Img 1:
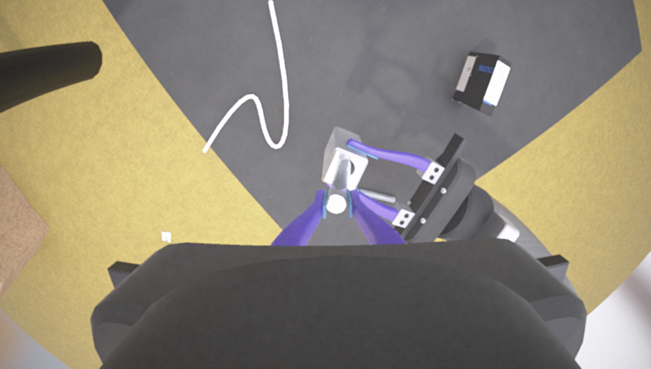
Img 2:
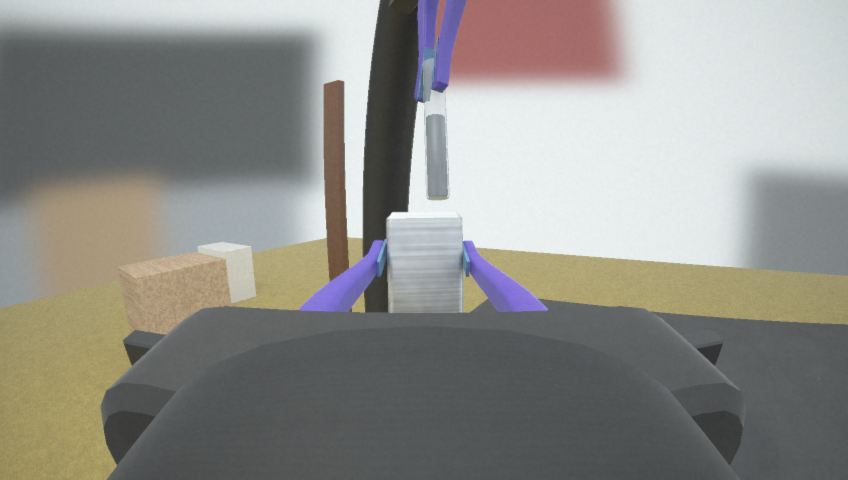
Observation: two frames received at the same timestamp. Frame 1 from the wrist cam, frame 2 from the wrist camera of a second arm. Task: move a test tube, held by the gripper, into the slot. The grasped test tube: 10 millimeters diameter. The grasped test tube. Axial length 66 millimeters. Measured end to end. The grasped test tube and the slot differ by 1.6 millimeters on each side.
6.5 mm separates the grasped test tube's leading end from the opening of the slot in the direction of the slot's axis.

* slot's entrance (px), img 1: (345, 168)
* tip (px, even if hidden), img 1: (344, 164)
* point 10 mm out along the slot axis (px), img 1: (346, 173)
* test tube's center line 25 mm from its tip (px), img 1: (341, 176)
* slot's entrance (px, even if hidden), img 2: (428, 213)
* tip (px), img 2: (437, 198)
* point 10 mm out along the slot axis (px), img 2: (428, 189)
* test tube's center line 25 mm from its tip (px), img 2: (436, 142)
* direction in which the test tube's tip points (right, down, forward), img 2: [0.02, 1.00, -0.08]
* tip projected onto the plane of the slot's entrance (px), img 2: (438, 213)
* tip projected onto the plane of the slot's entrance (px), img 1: (343, 161)

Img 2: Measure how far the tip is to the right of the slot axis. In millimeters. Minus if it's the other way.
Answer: +4.0

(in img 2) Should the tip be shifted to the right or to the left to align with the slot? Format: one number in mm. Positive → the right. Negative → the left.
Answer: -4.0

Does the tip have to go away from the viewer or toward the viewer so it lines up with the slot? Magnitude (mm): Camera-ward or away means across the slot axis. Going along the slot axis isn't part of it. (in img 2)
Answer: toward, 3.9 mm

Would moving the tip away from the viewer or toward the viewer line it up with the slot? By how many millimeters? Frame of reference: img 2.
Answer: toward, 3.9 mm

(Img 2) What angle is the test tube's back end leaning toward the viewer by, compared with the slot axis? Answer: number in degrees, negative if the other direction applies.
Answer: -5.8

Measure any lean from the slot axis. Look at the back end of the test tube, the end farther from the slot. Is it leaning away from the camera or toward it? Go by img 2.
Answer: Away
